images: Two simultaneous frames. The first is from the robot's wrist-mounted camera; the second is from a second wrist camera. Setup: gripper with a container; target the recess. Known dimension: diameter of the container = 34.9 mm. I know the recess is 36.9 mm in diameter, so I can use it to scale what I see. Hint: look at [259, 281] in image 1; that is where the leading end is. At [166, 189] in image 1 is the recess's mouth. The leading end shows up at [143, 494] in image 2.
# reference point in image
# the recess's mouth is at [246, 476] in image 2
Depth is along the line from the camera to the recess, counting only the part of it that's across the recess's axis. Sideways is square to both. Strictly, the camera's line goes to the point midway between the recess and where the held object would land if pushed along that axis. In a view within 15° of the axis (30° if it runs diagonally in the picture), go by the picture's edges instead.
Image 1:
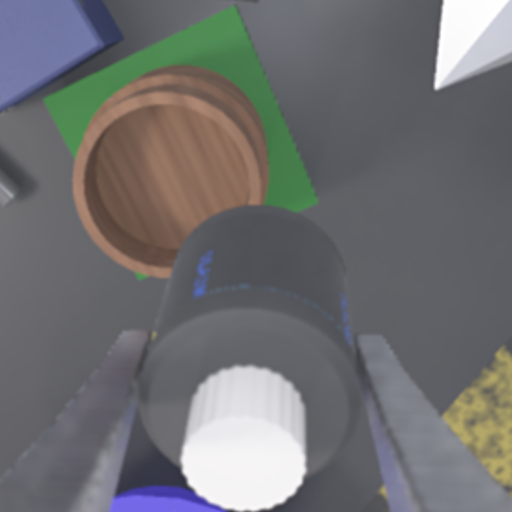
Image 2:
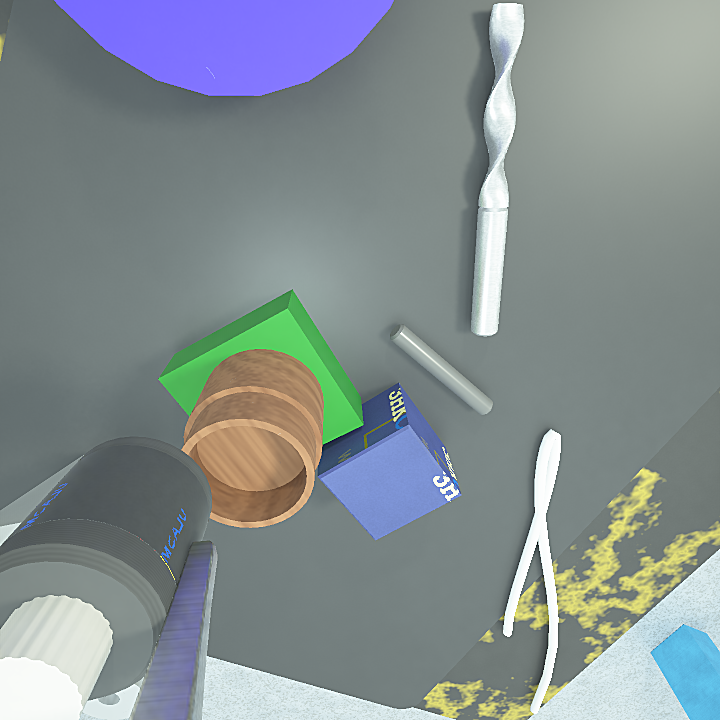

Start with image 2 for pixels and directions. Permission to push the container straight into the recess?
No. Tilt the container's tail end 8 deg away from the viewer, pivoting on its leading end. Move the container 24.5 mm to the right and 2.8 mm away from the viewer. Then guide it straight in.

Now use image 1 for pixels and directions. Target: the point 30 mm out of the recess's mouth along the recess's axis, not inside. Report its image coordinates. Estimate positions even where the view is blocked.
[149, 227]

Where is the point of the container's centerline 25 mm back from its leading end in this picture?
[253, 348]

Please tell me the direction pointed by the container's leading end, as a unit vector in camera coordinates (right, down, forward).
[0.06, -0.50, 0.86]

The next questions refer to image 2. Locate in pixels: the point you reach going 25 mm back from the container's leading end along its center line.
[103, 562]

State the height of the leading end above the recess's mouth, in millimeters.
21.3 mm

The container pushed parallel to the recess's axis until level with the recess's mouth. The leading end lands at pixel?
[168, 445]

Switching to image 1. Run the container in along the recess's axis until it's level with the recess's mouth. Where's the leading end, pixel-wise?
[258, 249]

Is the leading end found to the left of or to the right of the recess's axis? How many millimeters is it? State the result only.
right, 22.7 mm

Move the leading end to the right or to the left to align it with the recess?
left
